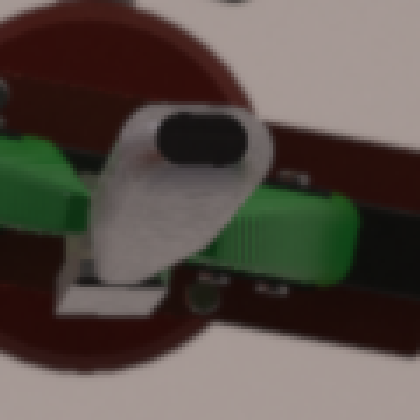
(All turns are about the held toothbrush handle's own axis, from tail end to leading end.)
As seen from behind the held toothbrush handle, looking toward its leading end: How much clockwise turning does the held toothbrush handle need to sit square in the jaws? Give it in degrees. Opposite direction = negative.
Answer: -8
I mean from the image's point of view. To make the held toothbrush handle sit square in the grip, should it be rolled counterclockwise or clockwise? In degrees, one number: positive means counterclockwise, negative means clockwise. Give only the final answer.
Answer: -8
